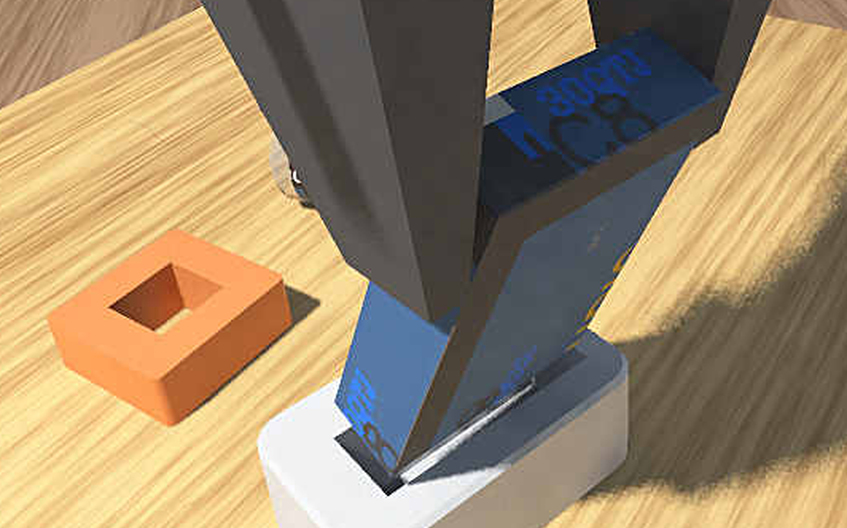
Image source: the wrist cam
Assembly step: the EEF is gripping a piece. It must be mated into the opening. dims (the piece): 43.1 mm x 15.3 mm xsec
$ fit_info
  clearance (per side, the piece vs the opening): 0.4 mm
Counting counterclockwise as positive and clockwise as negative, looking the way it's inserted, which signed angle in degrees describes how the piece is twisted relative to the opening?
3.0°
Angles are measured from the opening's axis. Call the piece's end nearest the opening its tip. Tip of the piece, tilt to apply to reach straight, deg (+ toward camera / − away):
16.1°
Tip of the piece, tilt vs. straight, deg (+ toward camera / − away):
-16.1°
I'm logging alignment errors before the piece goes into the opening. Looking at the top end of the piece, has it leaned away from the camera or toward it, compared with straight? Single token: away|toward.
toward
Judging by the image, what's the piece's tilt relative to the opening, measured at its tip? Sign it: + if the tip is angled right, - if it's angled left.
-16.4°
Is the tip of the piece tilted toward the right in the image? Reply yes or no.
no
